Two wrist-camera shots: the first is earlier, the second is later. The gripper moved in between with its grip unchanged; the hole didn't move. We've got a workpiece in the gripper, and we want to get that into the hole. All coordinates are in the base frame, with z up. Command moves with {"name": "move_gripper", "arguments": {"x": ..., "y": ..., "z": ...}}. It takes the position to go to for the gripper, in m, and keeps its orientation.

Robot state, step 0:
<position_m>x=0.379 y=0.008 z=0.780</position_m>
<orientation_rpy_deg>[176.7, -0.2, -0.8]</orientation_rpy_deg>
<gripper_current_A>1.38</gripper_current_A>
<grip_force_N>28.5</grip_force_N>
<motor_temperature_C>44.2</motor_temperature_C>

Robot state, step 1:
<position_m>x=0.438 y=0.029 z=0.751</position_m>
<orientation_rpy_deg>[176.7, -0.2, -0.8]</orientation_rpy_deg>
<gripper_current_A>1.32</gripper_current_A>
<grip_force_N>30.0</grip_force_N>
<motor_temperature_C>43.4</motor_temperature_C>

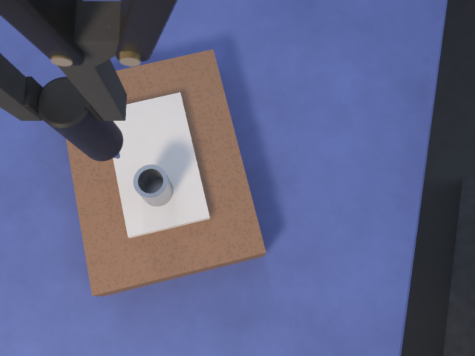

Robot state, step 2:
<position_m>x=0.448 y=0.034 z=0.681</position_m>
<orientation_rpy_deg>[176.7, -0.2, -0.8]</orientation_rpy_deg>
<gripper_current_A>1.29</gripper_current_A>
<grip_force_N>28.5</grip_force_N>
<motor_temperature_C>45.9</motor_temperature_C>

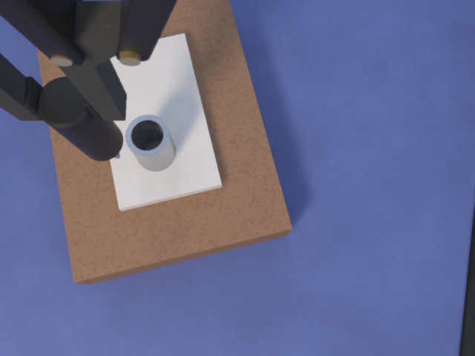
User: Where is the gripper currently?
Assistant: x=0.448 y=0.034 z=0.681

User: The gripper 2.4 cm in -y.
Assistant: {"name": "move_gripper", "arguments": {"x": 0.448, "y": 0.010, "z": 0.681}}

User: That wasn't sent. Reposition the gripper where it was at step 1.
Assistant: {"name": "move_gripper", "arguments": {"x": 0.438, "y": 0.029, "z": 0.751}}
